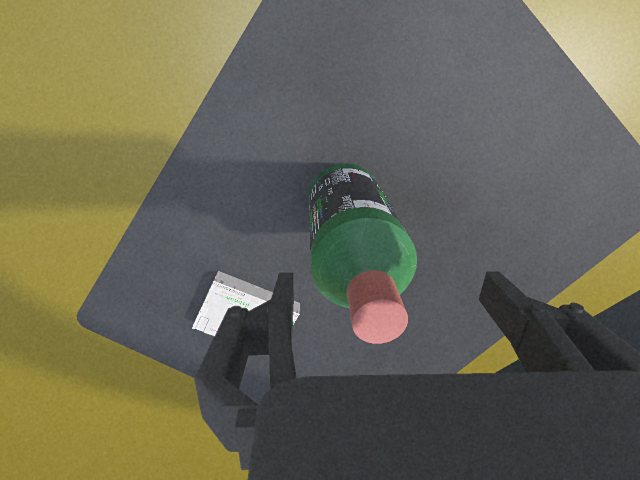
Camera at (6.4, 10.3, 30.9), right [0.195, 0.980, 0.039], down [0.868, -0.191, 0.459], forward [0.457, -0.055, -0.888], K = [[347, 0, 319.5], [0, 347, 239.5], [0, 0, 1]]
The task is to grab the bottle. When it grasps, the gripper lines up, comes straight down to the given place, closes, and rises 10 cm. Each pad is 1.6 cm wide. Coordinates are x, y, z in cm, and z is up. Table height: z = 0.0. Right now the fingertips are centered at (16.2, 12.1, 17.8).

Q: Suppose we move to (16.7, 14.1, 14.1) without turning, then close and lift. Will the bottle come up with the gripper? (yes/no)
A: no

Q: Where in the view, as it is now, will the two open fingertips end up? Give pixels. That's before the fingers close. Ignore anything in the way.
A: (333, 249) and (489, 249)

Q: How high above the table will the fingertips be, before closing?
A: 14.1 cm

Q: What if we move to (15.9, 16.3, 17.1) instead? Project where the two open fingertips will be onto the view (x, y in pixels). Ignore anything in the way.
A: (381, 256) and (566, 255)

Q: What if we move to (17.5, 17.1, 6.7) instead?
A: (367, 203) and (482, 203)
